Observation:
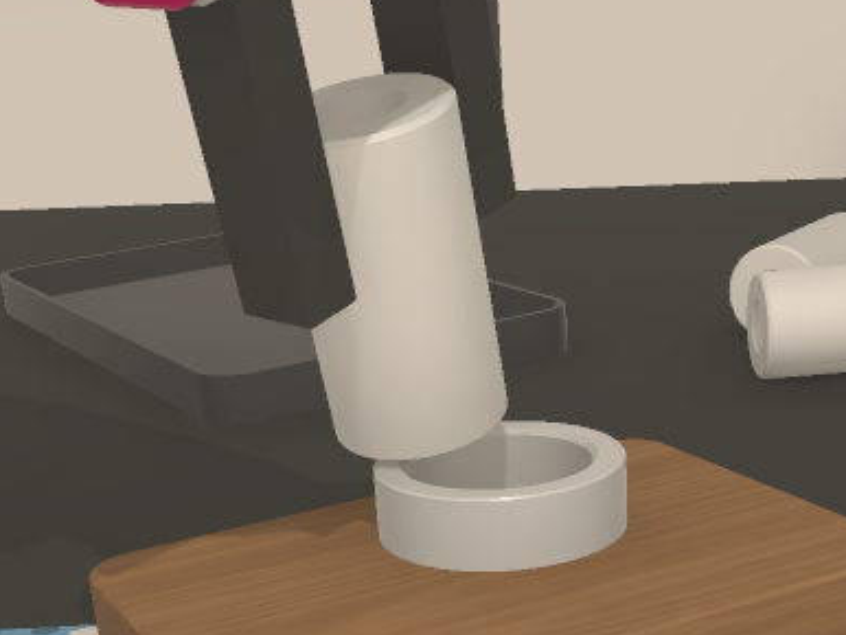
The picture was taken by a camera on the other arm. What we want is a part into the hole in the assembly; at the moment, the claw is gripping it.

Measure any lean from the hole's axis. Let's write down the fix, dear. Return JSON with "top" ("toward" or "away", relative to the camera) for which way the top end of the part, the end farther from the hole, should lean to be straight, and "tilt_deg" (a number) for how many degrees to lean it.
{"top": "away", "tilt_deg": 12}
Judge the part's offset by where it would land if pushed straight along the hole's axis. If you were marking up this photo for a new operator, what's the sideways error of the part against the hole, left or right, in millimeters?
Left, 13 mm
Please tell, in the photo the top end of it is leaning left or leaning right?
left
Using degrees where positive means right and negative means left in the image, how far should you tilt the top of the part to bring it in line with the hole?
6°
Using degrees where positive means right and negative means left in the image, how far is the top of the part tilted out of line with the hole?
-6°
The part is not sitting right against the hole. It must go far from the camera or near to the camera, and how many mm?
Near to the camera, by 11 mm.
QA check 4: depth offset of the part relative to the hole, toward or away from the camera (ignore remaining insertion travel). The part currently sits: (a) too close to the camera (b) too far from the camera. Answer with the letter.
b
